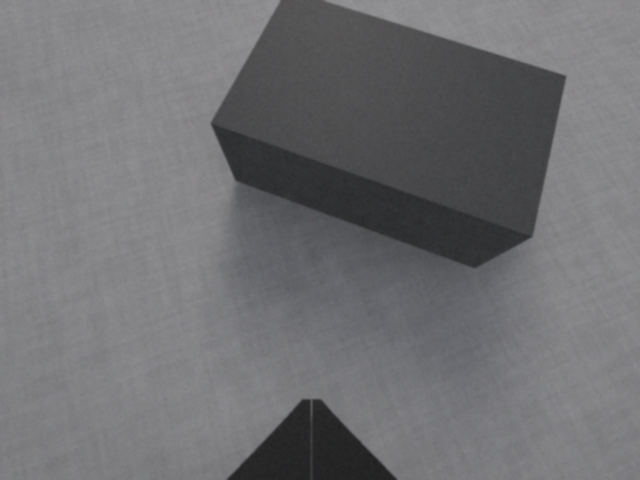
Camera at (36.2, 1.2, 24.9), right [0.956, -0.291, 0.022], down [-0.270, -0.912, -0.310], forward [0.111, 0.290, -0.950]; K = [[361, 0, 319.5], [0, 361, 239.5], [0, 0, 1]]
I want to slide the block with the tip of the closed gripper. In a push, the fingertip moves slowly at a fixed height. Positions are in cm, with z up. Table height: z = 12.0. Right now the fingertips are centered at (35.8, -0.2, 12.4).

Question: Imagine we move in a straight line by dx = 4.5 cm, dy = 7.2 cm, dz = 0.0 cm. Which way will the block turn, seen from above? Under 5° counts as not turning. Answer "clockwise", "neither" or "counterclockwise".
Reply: neither

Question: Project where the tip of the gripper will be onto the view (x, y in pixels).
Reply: (370, 175)
